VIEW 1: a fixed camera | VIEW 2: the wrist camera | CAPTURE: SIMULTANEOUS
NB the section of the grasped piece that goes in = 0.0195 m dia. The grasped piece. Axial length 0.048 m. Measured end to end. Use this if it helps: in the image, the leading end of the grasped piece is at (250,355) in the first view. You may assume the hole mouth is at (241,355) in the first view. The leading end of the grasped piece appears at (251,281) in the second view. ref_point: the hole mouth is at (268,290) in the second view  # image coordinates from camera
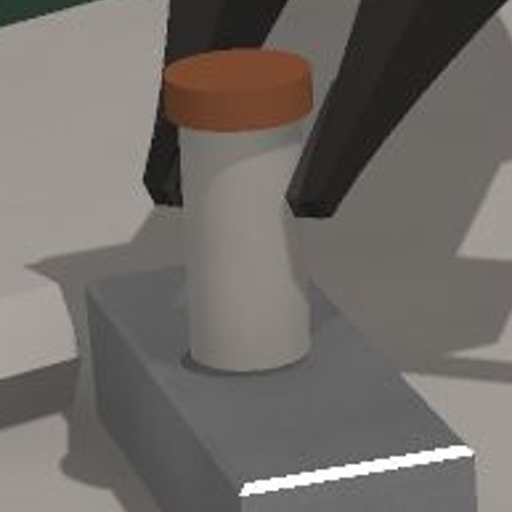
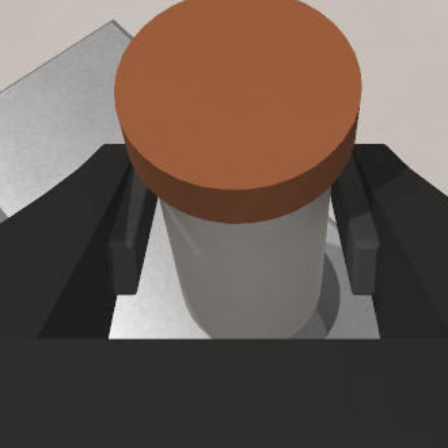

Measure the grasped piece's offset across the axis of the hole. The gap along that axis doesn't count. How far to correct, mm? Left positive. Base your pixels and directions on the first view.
1.5 mm
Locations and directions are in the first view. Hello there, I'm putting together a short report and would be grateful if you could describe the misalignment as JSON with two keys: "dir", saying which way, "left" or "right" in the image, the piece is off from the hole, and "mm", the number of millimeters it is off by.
{"dir": "right", "mm": 1.5}
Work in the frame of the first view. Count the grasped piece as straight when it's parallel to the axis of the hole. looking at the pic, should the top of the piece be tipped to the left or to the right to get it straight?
left
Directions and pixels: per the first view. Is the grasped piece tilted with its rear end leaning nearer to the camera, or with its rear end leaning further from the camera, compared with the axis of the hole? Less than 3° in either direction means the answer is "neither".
neither
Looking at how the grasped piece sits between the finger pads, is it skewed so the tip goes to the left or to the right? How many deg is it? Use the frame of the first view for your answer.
Left, 2.0°
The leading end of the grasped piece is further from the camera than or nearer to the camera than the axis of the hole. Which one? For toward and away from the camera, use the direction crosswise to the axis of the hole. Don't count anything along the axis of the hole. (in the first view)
Nearer
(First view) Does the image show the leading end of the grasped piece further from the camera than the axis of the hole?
No
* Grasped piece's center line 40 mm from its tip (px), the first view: (239,117)
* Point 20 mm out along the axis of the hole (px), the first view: (231,238)
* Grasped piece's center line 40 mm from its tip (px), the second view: (240,124)
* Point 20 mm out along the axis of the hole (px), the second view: (272,225)
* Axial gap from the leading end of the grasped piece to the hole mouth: 0.7 mm
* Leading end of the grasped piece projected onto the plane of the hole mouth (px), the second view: (251,283)
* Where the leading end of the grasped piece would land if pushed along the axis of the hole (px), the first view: (251,359)
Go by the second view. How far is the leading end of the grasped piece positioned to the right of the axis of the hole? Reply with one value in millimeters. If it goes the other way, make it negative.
-2.4
